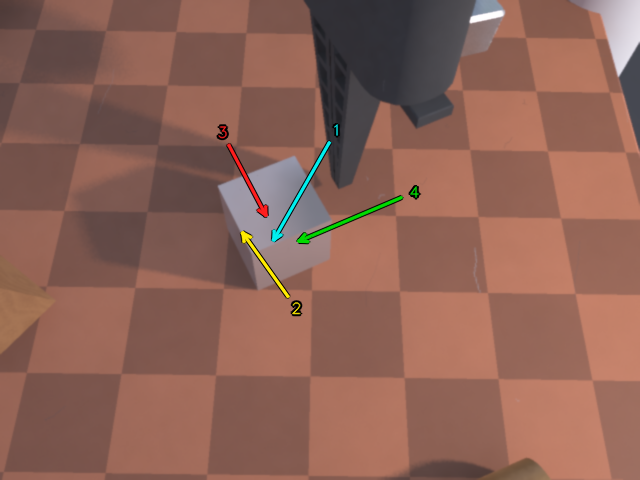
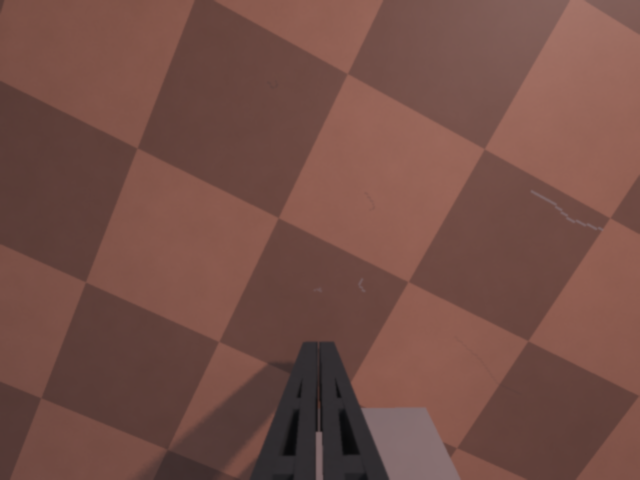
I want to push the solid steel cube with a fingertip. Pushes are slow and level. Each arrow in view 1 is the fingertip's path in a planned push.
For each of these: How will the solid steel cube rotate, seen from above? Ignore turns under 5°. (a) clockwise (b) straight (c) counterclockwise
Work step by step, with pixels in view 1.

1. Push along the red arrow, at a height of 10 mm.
Center of mass: [276, 224]
Path: [228, 145] to [265, 215]
The line of the push goes through the center of mass.
That leaves almost no lever to turn it.
Answer: b
